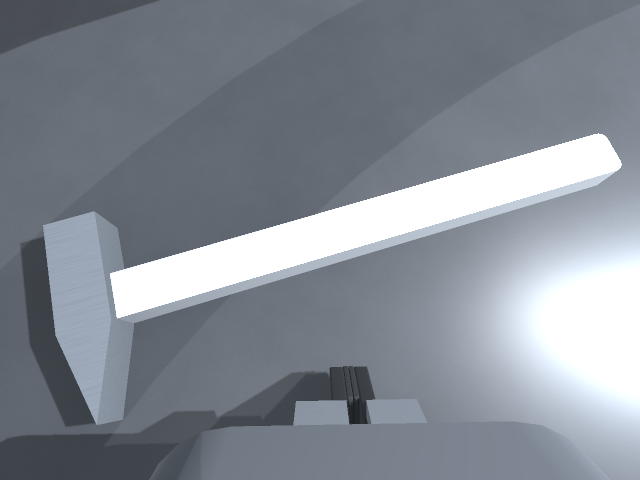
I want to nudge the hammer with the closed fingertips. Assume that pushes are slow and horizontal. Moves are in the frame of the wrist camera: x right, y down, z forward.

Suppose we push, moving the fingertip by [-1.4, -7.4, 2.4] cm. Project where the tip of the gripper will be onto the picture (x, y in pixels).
[313, 204]

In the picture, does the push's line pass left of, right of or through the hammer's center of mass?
Right of it

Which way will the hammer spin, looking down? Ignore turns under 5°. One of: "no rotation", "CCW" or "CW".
CCW
